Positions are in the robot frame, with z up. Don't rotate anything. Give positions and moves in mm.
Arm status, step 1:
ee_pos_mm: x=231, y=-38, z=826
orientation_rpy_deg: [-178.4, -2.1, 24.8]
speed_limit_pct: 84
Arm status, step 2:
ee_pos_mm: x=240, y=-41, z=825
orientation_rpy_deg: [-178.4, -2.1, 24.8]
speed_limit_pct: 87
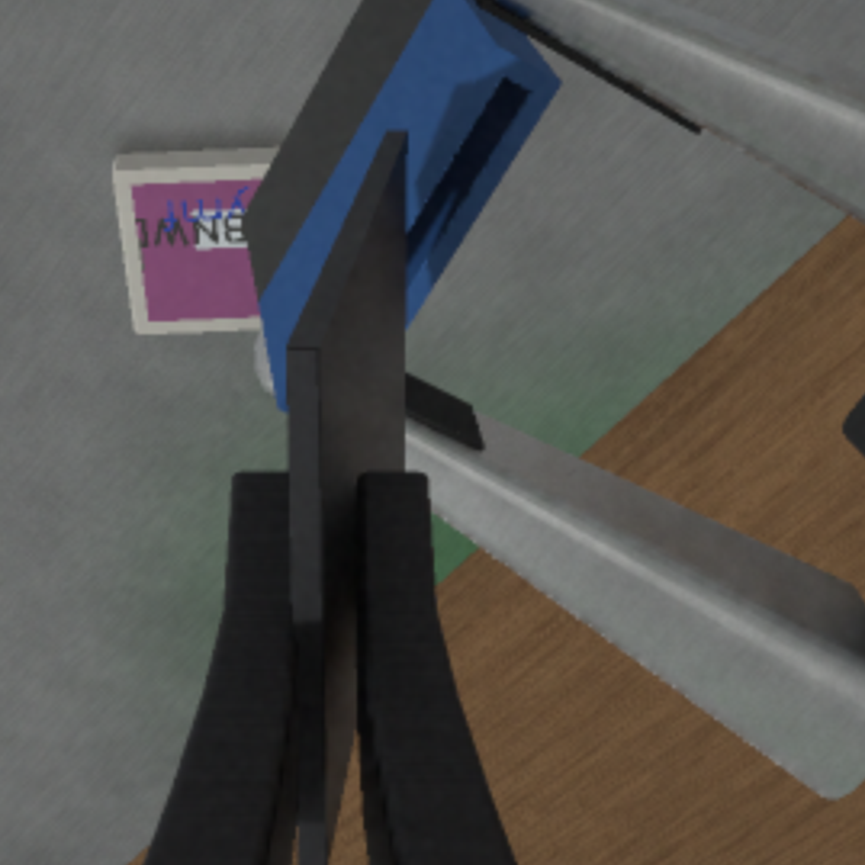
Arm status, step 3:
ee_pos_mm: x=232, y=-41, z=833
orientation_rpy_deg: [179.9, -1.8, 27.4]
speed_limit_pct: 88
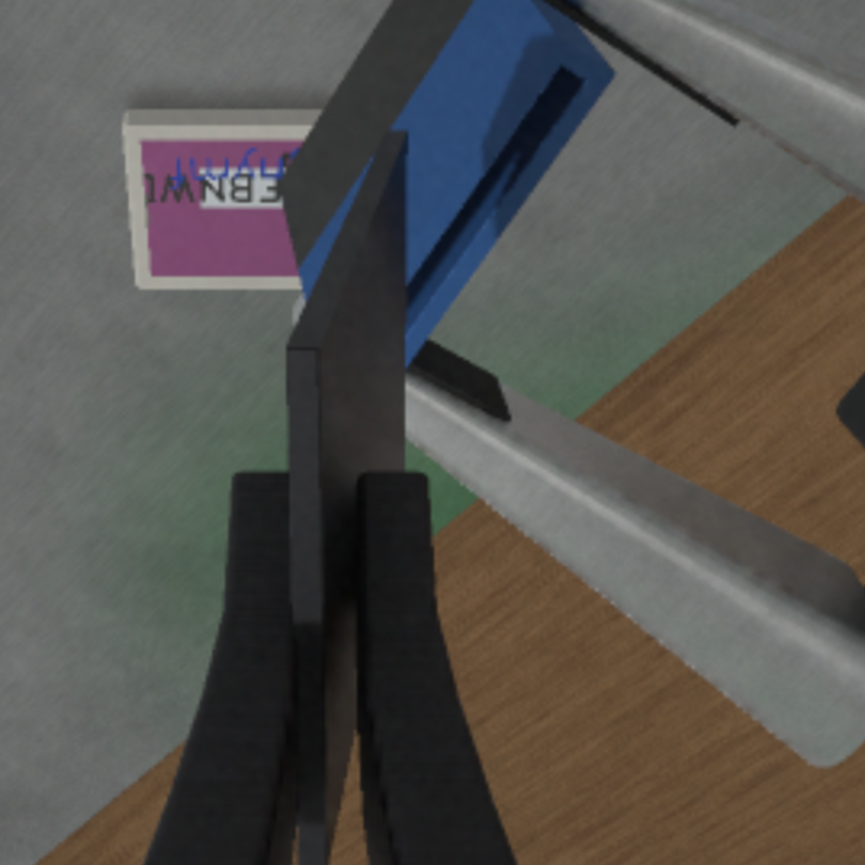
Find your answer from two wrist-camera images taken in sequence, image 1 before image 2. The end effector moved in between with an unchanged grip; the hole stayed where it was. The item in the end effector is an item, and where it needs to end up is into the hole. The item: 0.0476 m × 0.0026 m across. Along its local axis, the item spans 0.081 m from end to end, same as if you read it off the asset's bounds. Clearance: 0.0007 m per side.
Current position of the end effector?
x=232, y=-41, z=833

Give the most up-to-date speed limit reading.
88%

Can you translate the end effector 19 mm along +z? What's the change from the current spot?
x=0, y=0, z=19

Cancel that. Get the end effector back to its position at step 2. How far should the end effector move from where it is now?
x=8, y=0, z=-8
